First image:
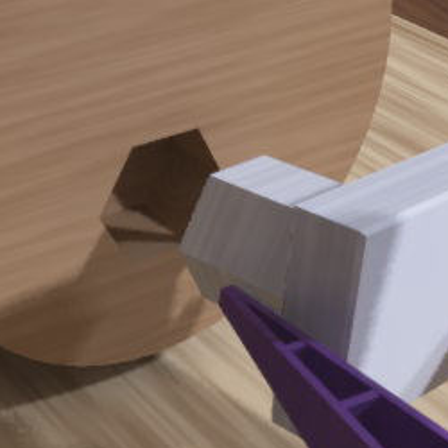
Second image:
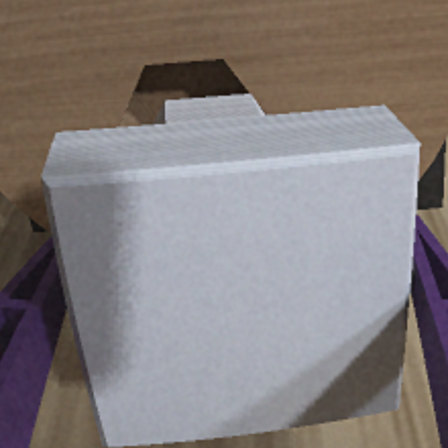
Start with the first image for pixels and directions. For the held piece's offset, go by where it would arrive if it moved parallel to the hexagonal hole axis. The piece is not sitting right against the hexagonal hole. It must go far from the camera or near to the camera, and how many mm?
Near to the camera, by 4 mm.
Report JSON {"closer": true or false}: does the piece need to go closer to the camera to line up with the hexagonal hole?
{"closer": true}
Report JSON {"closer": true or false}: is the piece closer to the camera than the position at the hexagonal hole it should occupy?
{"closer": false}
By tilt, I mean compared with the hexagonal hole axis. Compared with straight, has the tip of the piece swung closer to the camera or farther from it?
closer
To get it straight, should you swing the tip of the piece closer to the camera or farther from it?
farther
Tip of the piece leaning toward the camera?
Yes
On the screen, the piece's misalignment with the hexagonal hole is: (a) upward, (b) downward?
(a) upward
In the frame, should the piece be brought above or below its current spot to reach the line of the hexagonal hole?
Below
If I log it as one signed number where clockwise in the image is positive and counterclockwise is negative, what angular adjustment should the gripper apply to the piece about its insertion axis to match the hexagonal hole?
-4°
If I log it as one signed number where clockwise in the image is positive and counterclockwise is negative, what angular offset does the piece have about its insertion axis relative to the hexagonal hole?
4°
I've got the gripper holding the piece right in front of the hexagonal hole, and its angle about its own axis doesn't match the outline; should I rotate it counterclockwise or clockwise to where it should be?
Rotate it 4° counterclockwise.
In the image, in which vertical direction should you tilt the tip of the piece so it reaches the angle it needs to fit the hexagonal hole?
Up
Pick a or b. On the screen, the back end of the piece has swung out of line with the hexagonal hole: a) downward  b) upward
b
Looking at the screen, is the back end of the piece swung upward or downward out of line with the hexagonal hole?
upward
